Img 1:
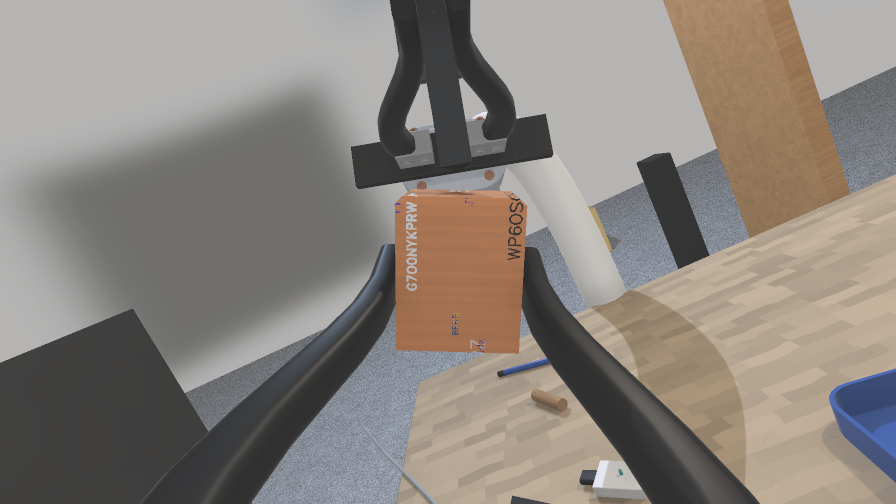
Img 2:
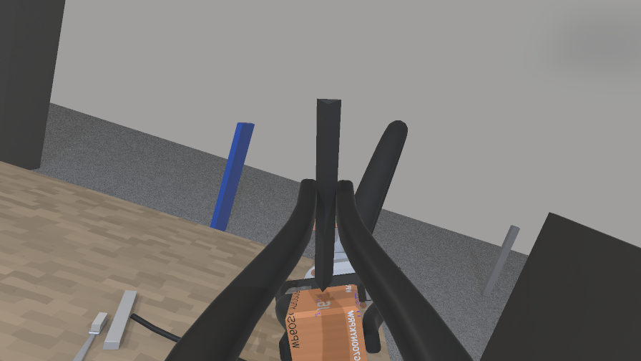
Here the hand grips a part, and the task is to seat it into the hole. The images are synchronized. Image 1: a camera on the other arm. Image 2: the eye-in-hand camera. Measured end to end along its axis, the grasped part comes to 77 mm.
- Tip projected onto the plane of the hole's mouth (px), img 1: (456, 193)
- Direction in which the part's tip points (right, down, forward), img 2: [-0.02, 0.89, 0.45]

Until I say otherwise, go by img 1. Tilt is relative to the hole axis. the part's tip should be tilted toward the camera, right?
no

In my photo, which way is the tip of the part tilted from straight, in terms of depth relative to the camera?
Toward the camera
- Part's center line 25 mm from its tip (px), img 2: (324, 235)
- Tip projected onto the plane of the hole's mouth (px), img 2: (325, 298)
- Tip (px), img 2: (323, 284)

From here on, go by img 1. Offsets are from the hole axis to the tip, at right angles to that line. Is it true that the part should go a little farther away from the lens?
No
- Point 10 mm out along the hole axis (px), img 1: (457, 151)
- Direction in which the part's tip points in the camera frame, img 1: [0.15, 0.98, -0.13]
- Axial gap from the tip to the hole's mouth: 6.3 mm

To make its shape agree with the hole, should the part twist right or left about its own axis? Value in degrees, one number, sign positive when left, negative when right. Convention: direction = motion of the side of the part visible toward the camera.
-3
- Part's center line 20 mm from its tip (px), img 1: (444, 91)
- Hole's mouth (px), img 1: (456, 193)
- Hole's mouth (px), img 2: (325, 296)

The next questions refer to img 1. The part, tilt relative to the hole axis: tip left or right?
Right

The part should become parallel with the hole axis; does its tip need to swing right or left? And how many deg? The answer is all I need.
10° left
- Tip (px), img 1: (457, 167)
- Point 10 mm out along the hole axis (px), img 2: (322, 274)

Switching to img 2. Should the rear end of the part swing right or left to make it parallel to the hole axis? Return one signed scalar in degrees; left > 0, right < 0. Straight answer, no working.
8

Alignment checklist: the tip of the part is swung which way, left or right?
left
